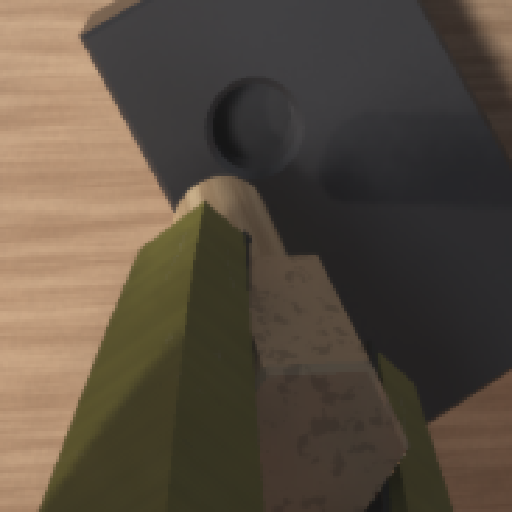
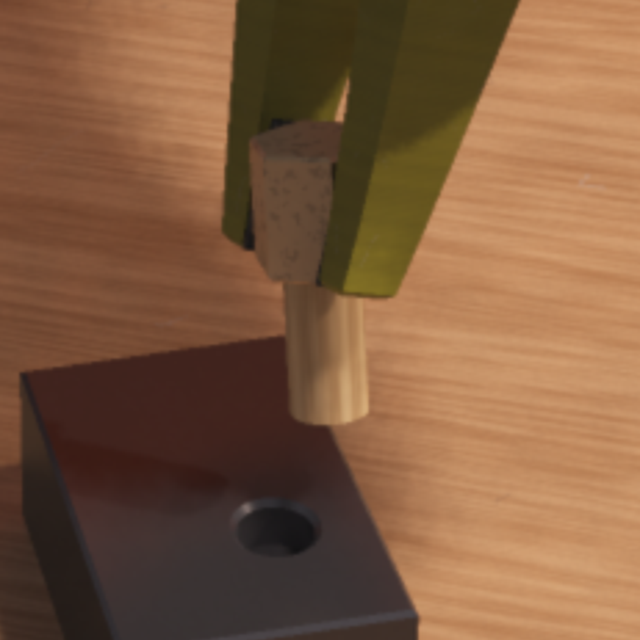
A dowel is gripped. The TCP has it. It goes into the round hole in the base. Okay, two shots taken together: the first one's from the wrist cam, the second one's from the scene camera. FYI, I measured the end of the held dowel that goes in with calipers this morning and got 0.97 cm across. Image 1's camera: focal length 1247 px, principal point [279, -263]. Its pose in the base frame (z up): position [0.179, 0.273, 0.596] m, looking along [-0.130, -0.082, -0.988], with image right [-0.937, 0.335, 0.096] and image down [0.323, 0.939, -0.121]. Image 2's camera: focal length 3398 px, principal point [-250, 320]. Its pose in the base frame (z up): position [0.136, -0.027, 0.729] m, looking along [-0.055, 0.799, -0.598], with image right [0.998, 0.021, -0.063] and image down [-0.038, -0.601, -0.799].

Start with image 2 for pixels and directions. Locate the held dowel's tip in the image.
[329, 409]
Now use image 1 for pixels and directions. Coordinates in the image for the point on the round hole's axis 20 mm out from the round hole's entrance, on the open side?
[269, 165]
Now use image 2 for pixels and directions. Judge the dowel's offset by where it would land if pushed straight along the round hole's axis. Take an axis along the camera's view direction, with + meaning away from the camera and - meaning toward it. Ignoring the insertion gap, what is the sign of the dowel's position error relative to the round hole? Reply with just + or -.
+
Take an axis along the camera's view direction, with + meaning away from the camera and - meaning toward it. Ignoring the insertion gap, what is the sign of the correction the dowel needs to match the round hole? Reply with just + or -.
-
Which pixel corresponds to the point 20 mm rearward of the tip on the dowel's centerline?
[321, 260]
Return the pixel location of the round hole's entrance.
[275, 527]
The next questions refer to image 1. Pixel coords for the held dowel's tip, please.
[219, 220]
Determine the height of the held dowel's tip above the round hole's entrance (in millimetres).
15.2 mm
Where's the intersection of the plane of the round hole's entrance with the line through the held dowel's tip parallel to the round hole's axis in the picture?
[213, 186]
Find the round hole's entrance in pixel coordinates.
[254, 127]
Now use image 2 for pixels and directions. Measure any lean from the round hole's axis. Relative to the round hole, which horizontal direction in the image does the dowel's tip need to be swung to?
Left
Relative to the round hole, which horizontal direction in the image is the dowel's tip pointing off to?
Right
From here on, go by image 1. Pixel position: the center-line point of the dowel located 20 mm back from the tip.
[262, 334]
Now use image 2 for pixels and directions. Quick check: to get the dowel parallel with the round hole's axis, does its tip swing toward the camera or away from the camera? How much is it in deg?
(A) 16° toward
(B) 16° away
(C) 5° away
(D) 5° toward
B
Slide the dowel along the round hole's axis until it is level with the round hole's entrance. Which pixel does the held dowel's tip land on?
[324, 502]
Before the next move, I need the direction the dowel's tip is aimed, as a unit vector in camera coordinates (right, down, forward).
[0.11, 0.93, 0.35]
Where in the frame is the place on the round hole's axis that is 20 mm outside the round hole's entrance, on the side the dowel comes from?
[280, 404]
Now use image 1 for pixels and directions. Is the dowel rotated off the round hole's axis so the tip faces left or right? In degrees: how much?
left, 8°
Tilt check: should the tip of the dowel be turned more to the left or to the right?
right
